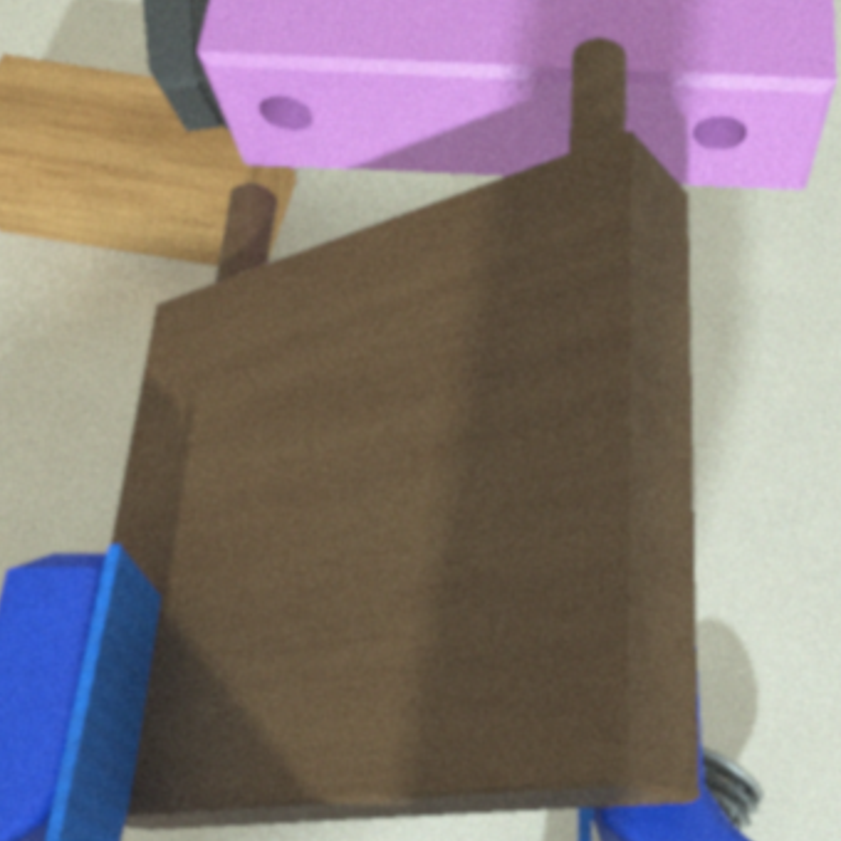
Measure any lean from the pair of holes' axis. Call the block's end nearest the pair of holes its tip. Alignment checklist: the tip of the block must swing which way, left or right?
right
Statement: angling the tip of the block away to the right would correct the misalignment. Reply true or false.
true
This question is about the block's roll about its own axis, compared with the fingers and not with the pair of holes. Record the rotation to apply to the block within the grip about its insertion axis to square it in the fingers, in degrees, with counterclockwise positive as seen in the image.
-32°
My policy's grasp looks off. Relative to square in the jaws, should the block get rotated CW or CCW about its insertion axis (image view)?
CW
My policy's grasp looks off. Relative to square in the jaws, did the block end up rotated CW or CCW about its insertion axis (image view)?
CCW
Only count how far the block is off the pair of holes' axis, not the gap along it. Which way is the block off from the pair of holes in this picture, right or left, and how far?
Left, 8.4 mm
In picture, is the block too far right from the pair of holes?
No
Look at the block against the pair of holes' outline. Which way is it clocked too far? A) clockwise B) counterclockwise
B
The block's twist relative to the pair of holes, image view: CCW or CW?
CCW
